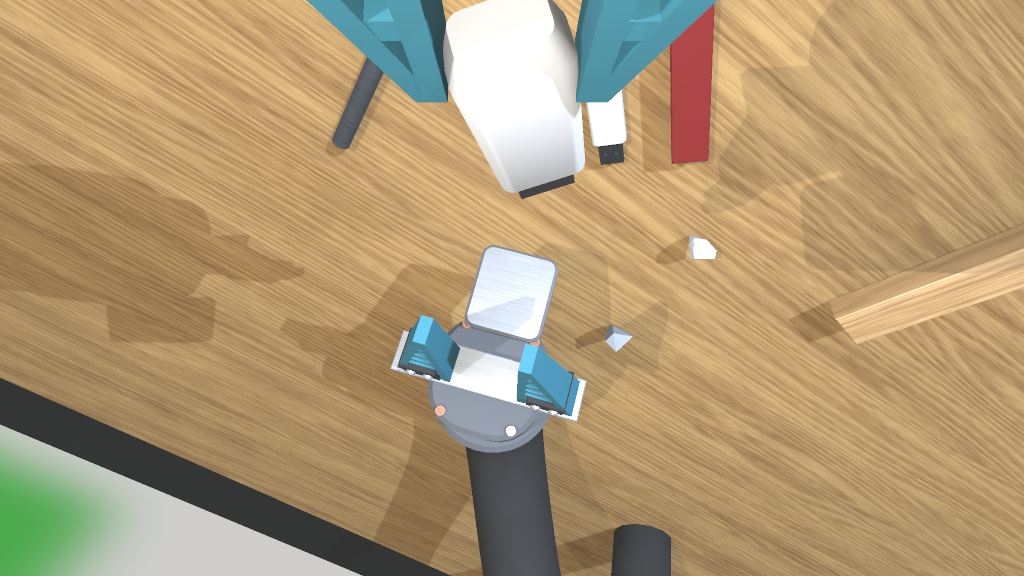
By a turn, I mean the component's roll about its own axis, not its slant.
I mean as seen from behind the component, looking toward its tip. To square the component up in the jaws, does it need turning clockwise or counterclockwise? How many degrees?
15° clockwise

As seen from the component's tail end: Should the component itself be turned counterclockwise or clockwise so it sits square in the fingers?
Clockwise
